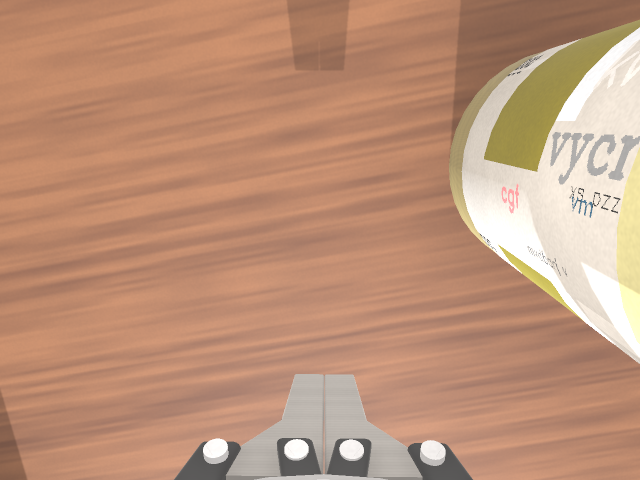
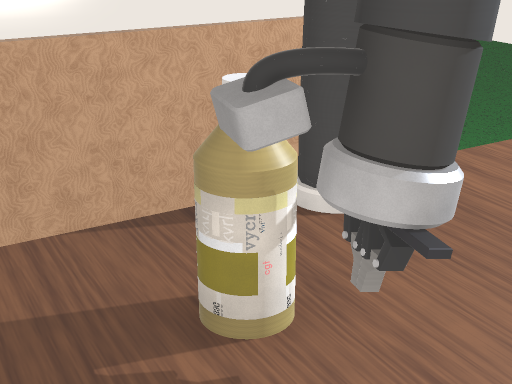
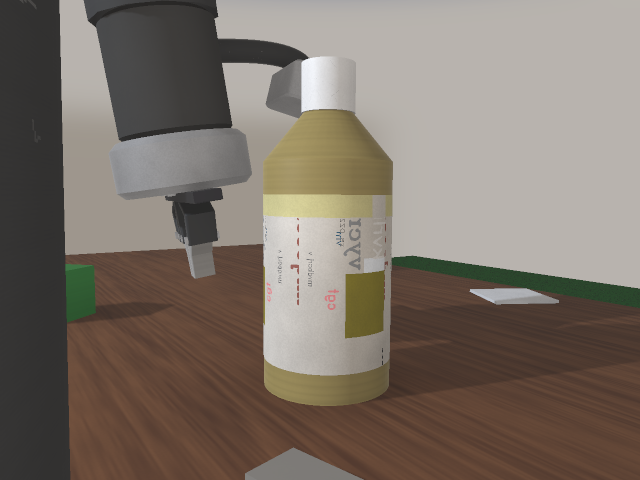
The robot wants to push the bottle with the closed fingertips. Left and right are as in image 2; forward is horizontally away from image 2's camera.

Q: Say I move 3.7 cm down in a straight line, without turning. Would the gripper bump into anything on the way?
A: No
